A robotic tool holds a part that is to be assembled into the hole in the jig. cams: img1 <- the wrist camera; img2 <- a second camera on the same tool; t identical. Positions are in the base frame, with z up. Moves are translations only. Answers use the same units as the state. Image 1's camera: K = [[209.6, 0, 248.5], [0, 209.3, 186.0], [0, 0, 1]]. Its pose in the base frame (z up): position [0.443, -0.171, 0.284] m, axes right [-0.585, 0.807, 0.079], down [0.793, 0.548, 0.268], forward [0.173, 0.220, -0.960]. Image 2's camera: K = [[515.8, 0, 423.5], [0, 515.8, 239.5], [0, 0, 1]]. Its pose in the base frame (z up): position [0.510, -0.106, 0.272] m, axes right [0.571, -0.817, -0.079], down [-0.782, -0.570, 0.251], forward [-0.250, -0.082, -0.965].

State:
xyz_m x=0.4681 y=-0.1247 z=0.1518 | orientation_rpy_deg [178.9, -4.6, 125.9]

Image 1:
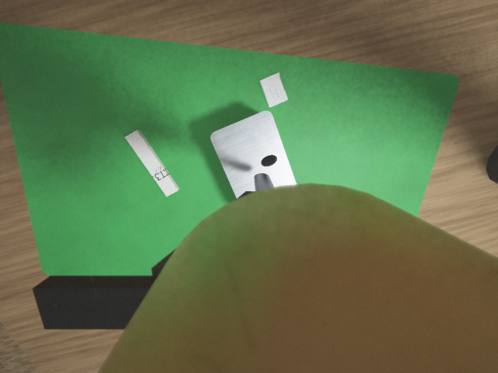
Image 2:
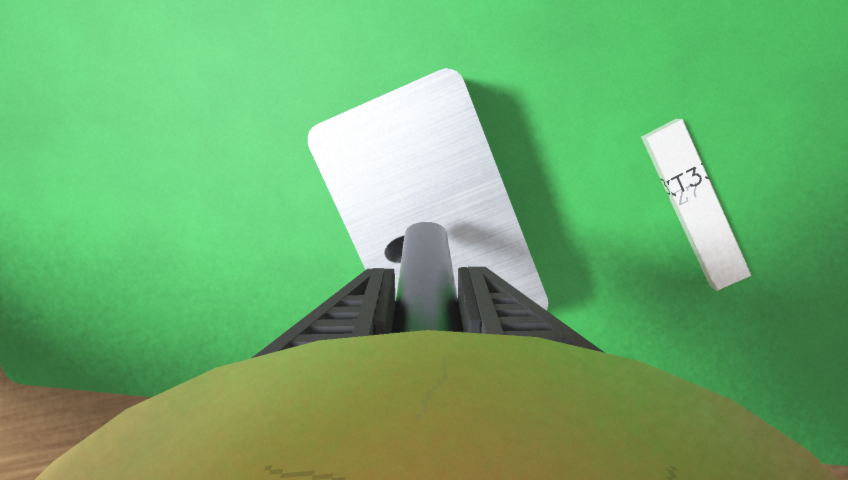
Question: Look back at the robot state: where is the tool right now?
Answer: x=0.4681 y=-0.1247 z=0.1518
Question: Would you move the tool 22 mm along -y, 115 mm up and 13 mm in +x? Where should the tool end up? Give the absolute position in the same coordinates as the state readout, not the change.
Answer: x=0.4811 y=-0.1467 z=0.2668
